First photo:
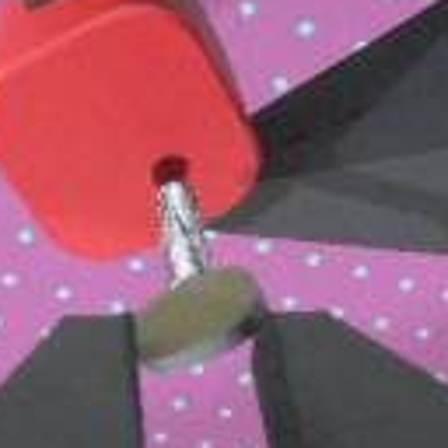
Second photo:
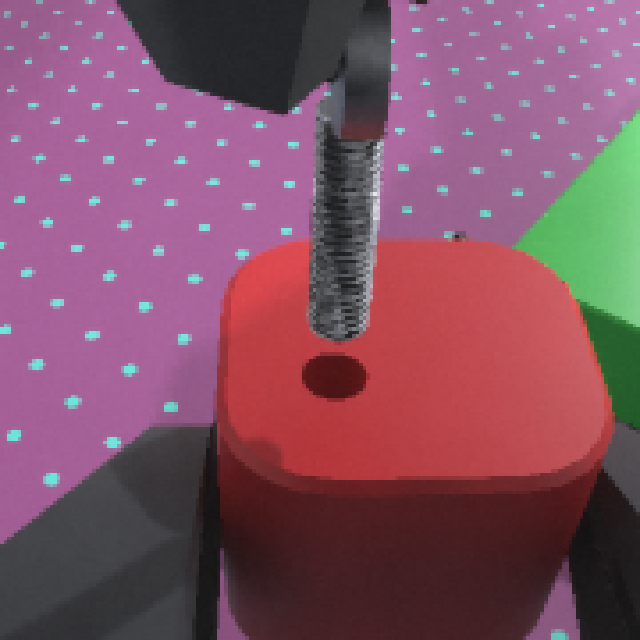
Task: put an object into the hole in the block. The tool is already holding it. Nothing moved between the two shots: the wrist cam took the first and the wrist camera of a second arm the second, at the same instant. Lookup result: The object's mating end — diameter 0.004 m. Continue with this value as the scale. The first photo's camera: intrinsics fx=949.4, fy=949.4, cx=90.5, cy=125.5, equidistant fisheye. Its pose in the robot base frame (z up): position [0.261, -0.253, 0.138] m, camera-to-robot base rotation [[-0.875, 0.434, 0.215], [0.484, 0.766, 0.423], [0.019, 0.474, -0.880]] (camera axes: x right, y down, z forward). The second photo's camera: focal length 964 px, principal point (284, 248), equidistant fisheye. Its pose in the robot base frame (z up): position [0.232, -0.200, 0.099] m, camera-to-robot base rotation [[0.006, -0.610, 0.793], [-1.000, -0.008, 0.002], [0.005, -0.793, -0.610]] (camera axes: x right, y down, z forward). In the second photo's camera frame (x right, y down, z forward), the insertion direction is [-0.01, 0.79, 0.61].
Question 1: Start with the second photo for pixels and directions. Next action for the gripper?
It's lined up and straight, so slide it straight in.
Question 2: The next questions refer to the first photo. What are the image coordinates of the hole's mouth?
(172, 173)
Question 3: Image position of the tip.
(176, 197)
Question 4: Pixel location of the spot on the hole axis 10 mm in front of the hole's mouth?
(181, 226)
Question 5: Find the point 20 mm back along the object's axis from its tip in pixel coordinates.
(198, 324)
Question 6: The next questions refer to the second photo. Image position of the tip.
(338, 323)
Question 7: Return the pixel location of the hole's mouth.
(334, 375)
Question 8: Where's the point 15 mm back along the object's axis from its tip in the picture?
(351, 117)
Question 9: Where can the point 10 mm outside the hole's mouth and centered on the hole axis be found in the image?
(342, 258)
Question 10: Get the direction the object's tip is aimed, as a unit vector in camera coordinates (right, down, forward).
[-0.01, 0.79, 0.61]
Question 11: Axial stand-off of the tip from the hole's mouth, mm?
4.8 mm
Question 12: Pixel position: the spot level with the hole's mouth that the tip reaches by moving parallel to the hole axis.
(334, 375)
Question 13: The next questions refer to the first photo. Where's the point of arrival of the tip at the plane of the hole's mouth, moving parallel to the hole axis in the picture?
(172, 173)
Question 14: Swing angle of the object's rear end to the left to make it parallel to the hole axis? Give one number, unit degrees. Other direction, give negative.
0
